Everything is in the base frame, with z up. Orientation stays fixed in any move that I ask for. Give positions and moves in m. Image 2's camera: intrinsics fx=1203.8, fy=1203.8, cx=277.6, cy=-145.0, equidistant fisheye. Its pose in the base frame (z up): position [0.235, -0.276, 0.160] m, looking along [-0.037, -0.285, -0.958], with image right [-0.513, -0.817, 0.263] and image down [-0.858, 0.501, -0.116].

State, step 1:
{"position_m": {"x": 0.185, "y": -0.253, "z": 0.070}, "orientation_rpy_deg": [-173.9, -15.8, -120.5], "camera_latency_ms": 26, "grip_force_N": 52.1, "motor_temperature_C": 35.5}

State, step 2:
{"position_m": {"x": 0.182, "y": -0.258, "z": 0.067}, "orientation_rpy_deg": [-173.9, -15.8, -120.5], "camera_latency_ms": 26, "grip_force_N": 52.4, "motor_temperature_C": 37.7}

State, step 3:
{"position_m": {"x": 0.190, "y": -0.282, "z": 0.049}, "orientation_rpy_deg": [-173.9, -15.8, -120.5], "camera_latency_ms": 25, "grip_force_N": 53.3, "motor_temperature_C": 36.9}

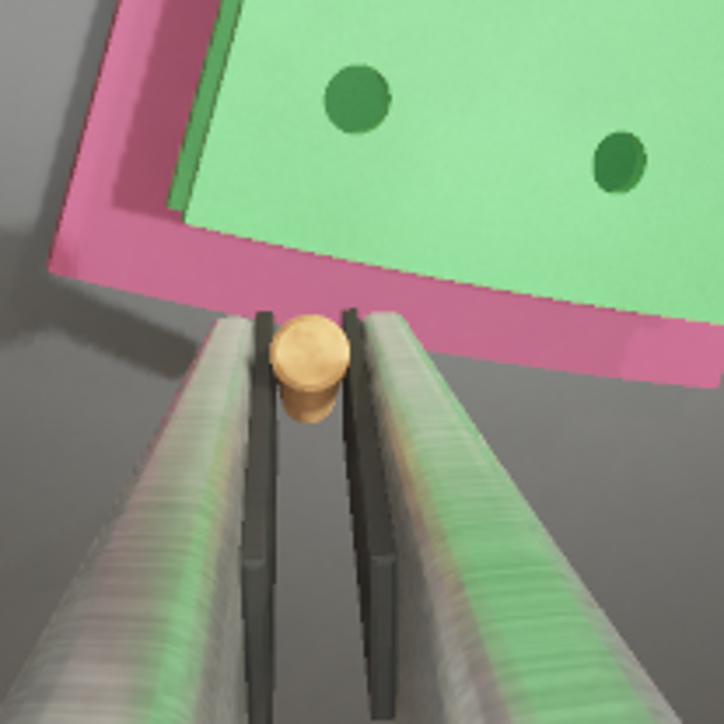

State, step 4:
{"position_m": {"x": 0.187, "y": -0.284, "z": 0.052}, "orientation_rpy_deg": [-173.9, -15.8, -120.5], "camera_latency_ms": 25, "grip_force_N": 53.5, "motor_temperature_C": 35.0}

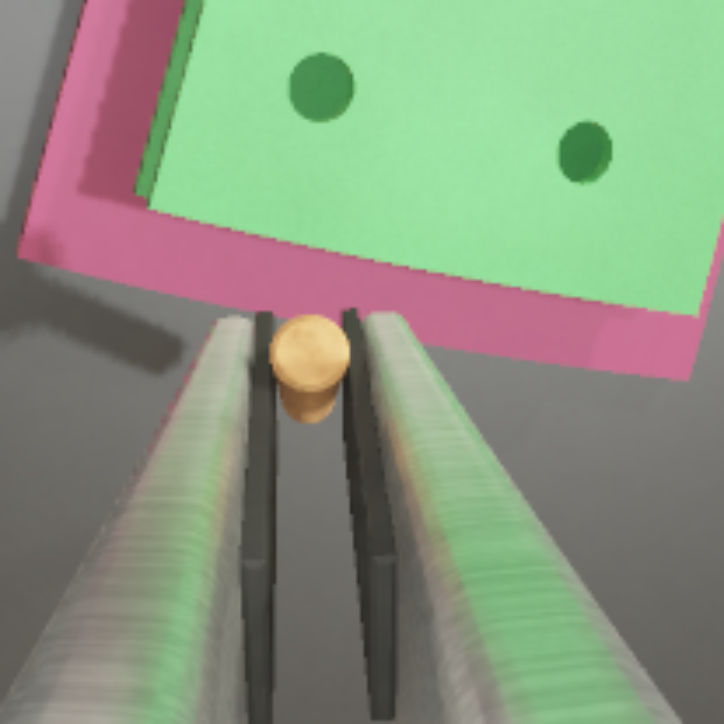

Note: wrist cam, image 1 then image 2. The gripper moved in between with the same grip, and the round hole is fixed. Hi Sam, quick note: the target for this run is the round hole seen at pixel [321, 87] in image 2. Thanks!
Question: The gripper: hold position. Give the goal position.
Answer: {"x": 0.187, "y": -0.284, "z": 0.052}

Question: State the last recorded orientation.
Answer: [-173.9, -15.8, -120.5]

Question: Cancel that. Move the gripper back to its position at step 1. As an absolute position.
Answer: {"x": 0.185, "y": -0.253, "z": 0.070}
